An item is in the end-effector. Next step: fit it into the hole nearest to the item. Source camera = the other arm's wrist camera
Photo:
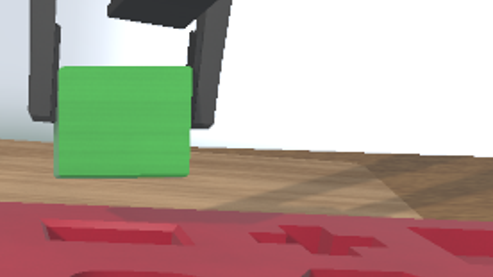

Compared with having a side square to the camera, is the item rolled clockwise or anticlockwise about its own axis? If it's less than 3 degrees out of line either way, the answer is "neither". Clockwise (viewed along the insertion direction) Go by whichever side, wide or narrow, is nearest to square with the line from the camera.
Anticlockwise
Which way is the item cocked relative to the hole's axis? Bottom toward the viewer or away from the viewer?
Toward
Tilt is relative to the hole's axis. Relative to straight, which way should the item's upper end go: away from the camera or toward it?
Its upper end should go toward the camera.
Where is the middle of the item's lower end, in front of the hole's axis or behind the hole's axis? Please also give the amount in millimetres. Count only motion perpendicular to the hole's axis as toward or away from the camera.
Can't tell exactly from this view: somewhere between 9 mm in front and 2 mm behind. I'd look again from closer, or from another side.
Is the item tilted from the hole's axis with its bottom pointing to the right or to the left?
Right
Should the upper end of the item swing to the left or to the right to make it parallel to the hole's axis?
Right
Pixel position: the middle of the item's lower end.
(119, 178)
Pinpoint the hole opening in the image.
(115, 231)
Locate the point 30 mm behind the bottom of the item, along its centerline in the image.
(120, 73)
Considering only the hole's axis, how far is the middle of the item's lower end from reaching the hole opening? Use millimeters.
16 mm
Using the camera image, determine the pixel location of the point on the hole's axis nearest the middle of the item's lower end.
(119, 178)
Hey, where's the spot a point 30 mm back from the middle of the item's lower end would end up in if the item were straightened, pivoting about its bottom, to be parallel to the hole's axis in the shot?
(128, 73)
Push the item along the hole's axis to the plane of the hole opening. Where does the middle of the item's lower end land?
(115, 231)
